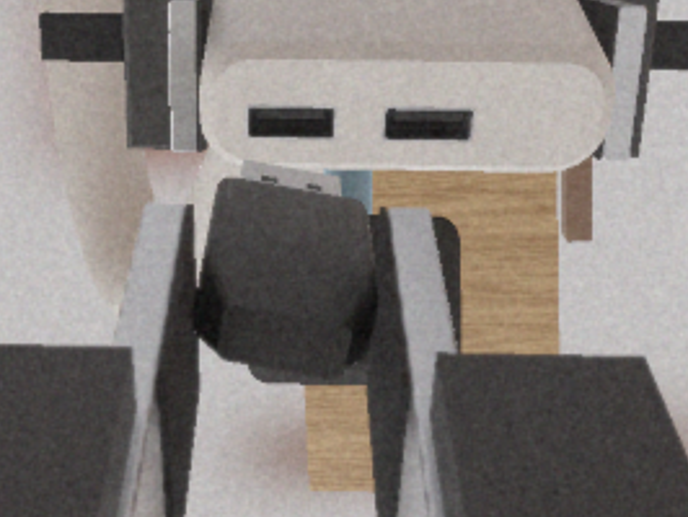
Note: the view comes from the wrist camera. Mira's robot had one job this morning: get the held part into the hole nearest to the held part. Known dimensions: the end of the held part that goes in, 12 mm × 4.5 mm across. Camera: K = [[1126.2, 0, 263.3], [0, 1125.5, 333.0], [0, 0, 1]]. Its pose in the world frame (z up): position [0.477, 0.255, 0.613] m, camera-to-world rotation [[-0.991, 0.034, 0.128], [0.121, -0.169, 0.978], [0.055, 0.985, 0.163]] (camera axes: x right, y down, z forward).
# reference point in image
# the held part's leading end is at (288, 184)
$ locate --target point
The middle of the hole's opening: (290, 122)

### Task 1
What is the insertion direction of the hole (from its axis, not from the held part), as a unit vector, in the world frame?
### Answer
[0.05, 0.88, -0.48]
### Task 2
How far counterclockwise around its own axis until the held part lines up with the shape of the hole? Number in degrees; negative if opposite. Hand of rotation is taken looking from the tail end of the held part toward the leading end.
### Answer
+10
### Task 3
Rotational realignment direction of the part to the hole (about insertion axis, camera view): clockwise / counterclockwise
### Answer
counterclockwise
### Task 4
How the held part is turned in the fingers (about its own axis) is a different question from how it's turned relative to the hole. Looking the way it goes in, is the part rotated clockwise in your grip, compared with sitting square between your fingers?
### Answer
Yes
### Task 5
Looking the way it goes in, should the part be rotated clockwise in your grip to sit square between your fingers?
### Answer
No
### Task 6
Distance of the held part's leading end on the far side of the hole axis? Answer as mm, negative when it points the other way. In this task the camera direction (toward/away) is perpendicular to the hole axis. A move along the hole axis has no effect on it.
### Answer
-5
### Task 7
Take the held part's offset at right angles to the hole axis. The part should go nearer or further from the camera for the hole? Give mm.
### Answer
Further, 5 mm.
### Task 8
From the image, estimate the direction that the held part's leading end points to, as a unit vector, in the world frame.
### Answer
[0.07, 0.95, -0.30]
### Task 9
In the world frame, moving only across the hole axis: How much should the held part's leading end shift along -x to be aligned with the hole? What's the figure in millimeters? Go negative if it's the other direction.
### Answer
0
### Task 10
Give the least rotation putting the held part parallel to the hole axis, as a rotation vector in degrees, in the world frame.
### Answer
[-11, 1, 1]
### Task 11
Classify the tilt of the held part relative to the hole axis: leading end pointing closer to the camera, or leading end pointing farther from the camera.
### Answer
Farther
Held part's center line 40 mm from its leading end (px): (284, 335)
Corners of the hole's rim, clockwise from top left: (247, 106), (334, 108), (333, 138), (247, 136)
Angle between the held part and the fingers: 8°
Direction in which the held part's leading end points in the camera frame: [0.03, -0.46, 0.89]
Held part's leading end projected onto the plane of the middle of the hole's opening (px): (290, 92)
